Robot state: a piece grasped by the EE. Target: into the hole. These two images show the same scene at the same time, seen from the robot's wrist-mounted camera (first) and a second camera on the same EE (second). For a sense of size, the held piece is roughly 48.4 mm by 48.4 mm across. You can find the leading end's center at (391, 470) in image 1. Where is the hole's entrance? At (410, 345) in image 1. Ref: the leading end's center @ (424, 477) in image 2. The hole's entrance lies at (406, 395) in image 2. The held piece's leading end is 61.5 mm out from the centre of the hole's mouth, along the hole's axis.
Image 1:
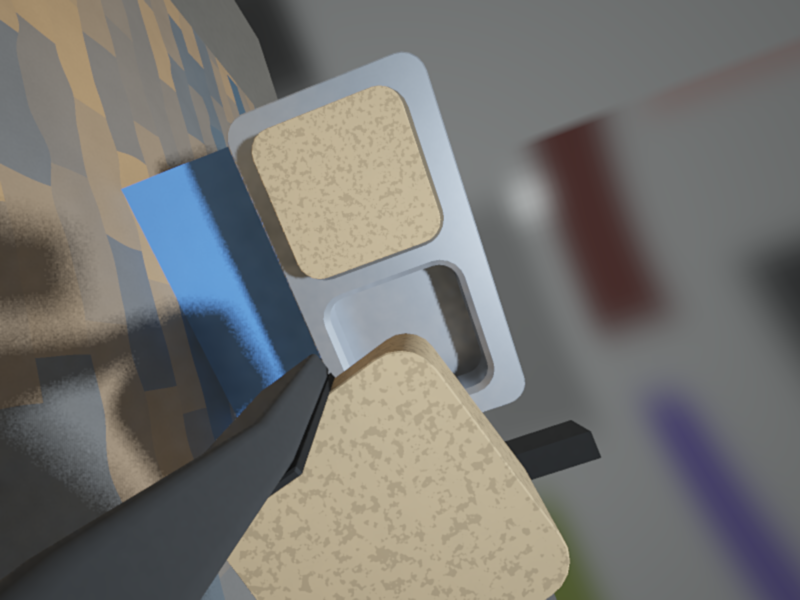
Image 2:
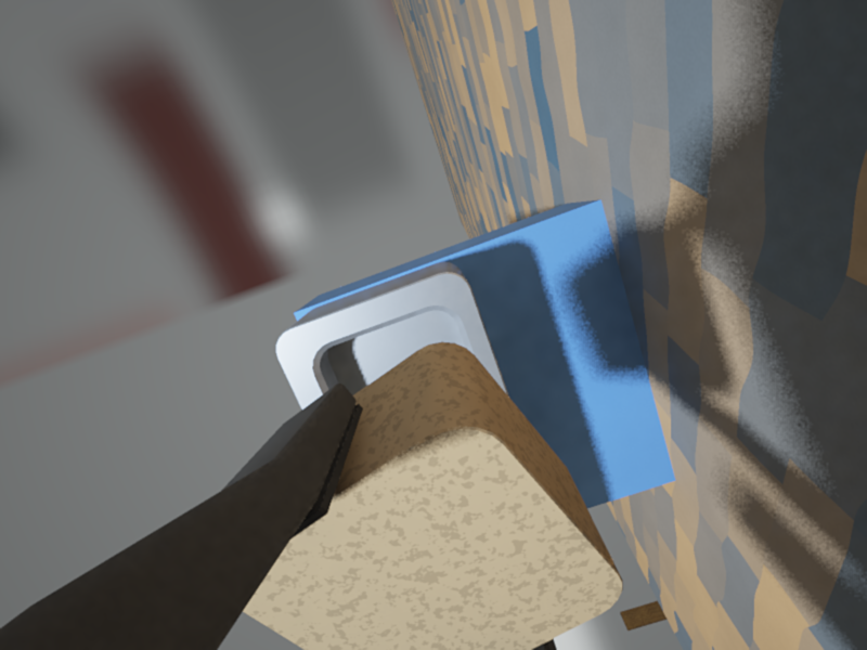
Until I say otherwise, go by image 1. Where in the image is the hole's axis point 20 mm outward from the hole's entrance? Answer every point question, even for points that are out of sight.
(413, 366)

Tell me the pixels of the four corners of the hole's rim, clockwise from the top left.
(322, 306), (453, 259), (494, 381), (372, 422)

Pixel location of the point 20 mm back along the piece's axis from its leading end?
(382, 521)

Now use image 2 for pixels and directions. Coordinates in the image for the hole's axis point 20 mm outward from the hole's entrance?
(403, 421)

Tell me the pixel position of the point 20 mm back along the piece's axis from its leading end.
(431, 566)

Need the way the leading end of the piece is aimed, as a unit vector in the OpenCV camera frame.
[-0.08, -0.42, 0.91]

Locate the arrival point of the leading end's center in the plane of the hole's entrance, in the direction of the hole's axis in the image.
(425, 374)

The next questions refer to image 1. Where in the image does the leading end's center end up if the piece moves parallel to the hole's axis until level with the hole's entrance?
(392, 364)

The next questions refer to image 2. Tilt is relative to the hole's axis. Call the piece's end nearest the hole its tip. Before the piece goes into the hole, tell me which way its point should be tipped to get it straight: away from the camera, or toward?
Away

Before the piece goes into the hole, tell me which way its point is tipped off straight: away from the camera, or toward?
Toward

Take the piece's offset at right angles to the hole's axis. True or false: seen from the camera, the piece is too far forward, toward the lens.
True

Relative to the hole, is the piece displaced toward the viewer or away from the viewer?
Toward the viewer

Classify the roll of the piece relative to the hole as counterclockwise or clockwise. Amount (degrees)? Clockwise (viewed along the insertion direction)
Counterclockwise, 17 degrees

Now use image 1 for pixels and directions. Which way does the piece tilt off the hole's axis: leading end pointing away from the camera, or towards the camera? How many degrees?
Away, 11 degrees

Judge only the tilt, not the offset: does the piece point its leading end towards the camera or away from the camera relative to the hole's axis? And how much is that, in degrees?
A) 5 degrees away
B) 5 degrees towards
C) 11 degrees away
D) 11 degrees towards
C
